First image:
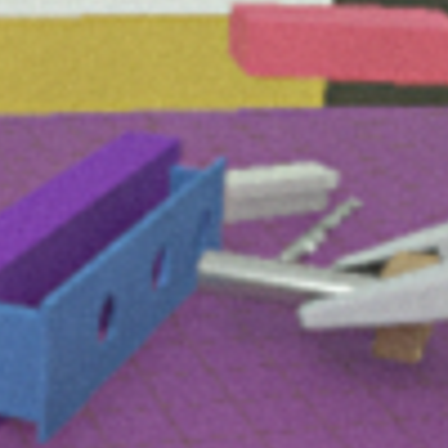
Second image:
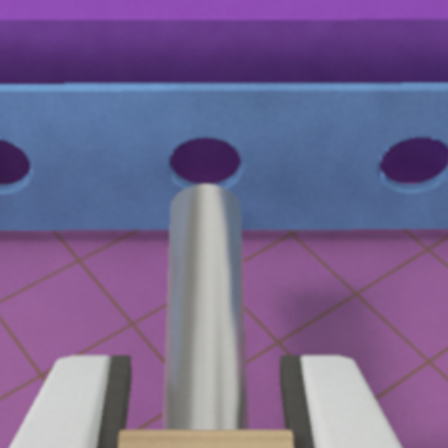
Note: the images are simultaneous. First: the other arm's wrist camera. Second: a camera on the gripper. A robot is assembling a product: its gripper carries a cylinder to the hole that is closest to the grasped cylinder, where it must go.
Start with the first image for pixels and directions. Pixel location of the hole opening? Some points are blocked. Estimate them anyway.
[160, 271]
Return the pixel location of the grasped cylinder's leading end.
[204, 272]
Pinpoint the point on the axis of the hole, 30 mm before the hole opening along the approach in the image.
[287, 293]
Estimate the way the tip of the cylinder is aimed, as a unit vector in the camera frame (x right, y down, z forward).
[-0.93, -0.16, 0.32]
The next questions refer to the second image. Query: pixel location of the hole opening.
[205, 166]
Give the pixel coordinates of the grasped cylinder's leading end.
[205, 209]
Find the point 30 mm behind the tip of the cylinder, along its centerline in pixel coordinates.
[205, 388]
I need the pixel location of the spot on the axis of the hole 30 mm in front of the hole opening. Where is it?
[206, 327]
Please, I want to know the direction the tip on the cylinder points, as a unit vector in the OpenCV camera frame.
[0.00, -0.68, 0.73]
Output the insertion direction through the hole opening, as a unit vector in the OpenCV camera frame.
[0.00, -0.69, 0.72]
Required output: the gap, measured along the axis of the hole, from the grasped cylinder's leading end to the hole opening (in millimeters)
10.5 mm
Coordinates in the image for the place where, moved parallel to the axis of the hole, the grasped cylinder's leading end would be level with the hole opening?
[205, 159]
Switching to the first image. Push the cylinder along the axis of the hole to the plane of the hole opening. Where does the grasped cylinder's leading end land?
[160, 265]
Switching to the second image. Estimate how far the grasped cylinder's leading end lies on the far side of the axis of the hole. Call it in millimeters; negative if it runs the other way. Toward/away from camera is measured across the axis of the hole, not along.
-1.5
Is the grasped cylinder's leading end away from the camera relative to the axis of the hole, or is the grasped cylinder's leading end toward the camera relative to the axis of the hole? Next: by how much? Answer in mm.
Toward, 1.5 mm
